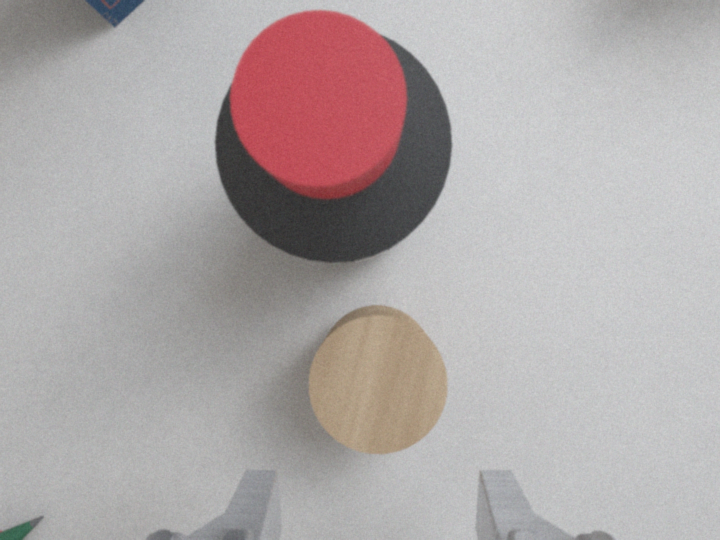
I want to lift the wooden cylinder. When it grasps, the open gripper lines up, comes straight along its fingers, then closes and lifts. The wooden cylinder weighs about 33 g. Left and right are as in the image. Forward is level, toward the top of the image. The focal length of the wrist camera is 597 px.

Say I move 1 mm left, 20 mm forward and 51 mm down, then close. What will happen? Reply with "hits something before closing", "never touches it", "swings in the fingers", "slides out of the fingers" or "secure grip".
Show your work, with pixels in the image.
Open fingertips: (299, 379) and (446, 378)
Their height above the table: 17 mm
Way in: clear.
The fingers overlap it by 30 mm from their tips.
Width at the pads: 39 mm
Once gripped, the pads press on it head-on.
Weight: about 33 g
Center of mass: (377, 371)
The pads can hold that.
Answer: secure grip
